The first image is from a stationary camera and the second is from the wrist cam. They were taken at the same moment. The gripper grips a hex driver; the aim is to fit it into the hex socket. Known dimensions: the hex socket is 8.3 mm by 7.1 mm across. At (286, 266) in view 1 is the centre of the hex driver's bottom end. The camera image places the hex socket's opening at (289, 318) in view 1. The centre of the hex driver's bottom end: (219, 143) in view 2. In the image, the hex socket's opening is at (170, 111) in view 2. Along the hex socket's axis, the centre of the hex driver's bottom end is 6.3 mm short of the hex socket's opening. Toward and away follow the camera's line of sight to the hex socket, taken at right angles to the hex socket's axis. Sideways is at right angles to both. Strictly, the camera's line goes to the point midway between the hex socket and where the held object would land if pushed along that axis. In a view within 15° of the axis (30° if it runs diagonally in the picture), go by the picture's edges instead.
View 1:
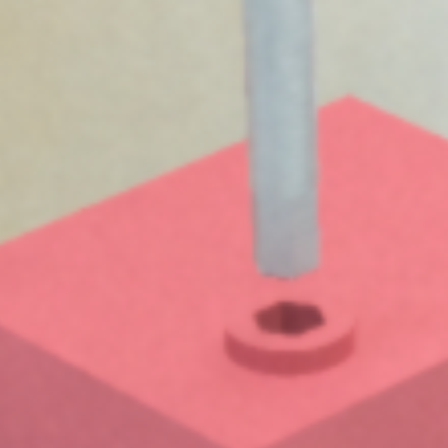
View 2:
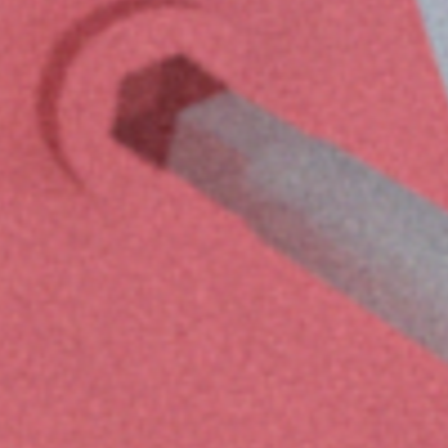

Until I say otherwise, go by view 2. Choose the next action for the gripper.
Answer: It's lined up and straight, so guide it straight in.
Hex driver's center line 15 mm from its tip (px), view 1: (282, 139)
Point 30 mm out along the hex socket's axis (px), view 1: (282, 64)
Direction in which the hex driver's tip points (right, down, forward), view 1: [0.03, 0.90, 0.44]
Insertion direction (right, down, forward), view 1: [0.02, 0.89, 0.45]
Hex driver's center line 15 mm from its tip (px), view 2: (340, 218)
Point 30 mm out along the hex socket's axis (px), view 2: (413, 262)
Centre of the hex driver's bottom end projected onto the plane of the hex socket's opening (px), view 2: (172, 114)
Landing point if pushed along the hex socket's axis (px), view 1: (287, 318)
